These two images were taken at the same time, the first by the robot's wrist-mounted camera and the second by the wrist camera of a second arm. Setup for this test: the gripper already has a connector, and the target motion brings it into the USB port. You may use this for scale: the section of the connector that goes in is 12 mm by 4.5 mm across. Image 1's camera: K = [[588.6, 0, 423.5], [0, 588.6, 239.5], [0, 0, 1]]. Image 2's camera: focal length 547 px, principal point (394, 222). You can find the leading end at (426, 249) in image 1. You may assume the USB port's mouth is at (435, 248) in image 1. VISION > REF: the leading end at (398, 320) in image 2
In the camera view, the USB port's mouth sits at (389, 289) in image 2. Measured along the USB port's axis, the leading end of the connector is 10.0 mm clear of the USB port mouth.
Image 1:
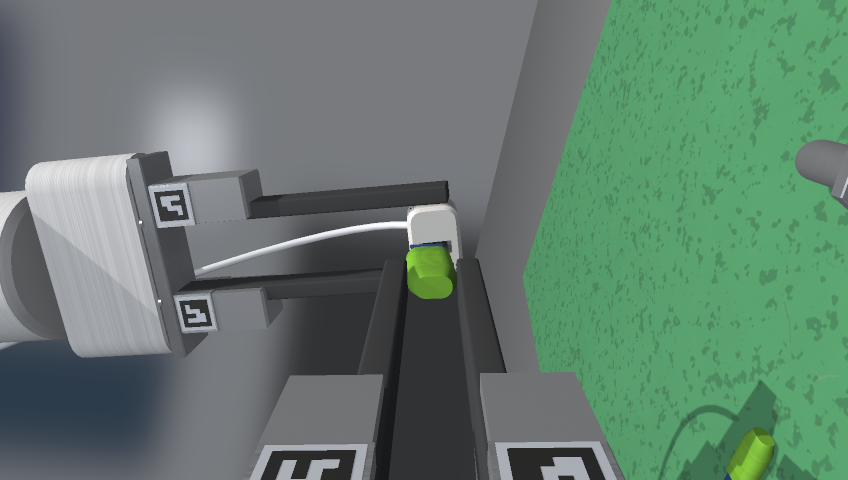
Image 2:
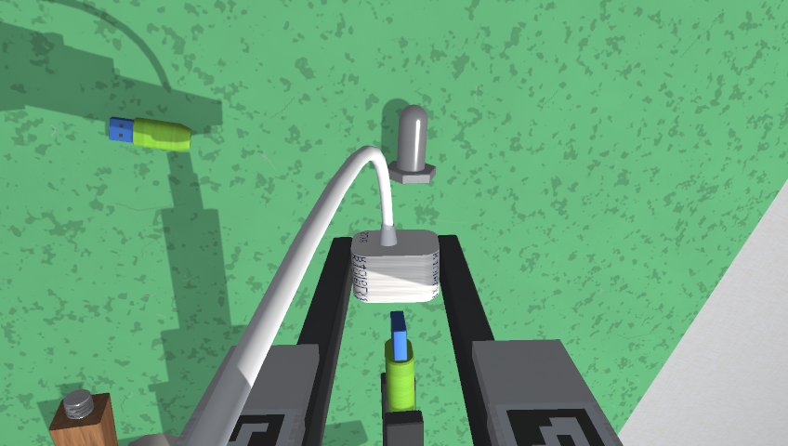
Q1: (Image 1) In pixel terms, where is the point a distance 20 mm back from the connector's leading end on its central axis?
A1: (429, 266)

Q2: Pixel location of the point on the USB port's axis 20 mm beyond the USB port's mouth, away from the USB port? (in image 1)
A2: (437, 264)

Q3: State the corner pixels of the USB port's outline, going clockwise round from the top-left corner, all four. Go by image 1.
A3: (418, 243), (451, 240), (452, 252), (420, 255)

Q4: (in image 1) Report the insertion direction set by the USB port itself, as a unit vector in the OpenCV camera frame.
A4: [-0.01, -0.27, 0.96]

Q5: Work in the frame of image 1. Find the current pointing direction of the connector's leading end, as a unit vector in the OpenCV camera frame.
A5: [-0.05, -0.26, 0.96]

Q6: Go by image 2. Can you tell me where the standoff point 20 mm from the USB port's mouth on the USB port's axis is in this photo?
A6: (391, 339)

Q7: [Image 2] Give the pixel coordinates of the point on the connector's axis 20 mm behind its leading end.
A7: (399, 368)

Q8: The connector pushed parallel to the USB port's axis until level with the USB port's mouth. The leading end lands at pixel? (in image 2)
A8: (397, 294)

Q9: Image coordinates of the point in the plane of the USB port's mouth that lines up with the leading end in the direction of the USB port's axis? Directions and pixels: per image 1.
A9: (426, 242)

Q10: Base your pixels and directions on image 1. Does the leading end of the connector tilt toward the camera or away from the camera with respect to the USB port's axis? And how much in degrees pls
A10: 0°

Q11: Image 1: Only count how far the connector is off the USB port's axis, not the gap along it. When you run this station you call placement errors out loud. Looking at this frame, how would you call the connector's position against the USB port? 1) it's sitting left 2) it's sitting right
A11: 1

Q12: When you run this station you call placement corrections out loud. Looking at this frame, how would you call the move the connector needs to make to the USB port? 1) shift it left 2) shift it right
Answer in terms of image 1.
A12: 2

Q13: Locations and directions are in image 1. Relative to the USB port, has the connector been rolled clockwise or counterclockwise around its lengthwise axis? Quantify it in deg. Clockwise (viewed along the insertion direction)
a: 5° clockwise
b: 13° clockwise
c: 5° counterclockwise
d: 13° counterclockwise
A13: a

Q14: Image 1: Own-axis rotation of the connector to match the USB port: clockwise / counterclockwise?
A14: counterclockwise

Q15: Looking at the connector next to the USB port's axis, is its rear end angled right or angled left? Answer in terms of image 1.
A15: right

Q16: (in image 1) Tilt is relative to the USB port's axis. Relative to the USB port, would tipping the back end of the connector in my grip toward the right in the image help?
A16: No

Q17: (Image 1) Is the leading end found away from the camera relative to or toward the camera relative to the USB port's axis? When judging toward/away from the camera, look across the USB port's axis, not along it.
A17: toward

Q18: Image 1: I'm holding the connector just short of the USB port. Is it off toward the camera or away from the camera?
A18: It's off toward the camera.
